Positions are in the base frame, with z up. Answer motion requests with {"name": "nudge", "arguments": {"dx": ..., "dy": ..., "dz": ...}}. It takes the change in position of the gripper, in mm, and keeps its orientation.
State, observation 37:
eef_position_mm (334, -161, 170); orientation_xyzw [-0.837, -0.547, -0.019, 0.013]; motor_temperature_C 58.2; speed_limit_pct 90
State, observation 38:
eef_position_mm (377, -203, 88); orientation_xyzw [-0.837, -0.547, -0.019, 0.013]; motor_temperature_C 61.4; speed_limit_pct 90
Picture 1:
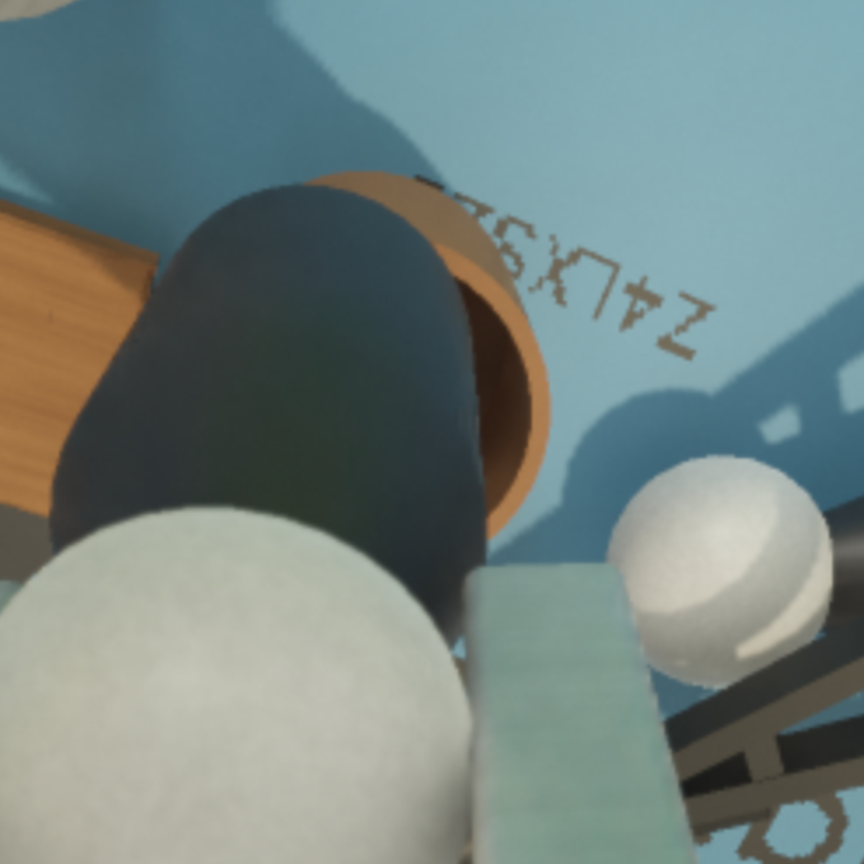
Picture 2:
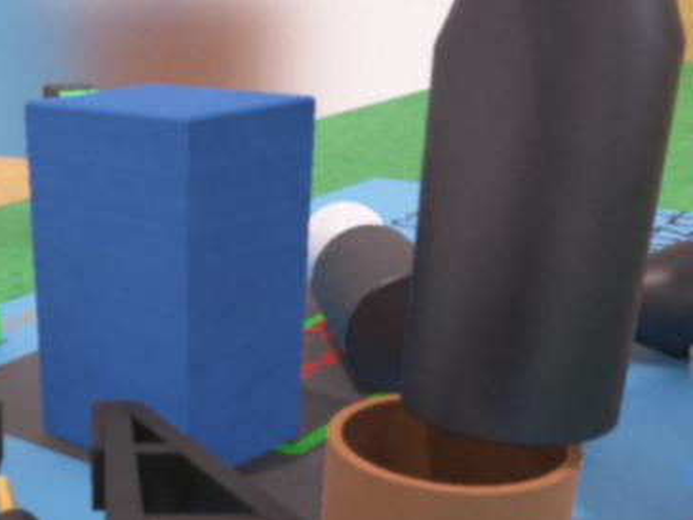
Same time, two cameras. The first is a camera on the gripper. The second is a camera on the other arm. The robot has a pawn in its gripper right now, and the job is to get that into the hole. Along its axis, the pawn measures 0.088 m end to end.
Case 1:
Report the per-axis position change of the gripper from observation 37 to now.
(43, -42, -82)
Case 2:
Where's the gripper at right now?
(377, -203, 88)
